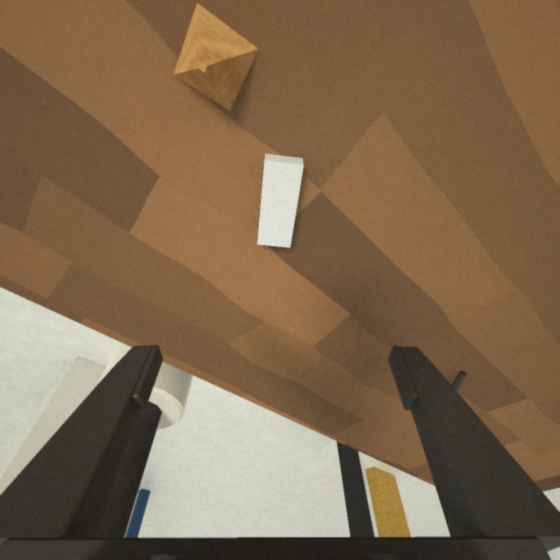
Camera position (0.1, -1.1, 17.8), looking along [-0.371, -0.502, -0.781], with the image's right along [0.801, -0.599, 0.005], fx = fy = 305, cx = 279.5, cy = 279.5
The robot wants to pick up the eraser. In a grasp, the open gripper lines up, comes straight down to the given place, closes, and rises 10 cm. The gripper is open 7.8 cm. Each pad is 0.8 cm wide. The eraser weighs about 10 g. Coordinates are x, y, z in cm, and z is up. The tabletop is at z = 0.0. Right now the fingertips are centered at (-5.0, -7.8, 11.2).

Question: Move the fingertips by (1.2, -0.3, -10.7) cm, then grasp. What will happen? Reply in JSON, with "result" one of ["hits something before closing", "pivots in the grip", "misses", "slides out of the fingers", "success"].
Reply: {"result": "success"}

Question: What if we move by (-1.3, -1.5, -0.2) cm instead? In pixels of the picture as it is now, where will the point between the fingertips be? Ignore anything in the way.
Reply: (273, 379)

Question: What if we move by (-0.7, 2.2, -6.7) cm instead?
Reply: (237, 222)

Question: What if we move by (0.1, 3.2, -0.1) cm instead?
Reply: (211, 294)

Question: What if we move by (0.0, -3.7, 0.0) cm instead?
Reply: (331, 398)
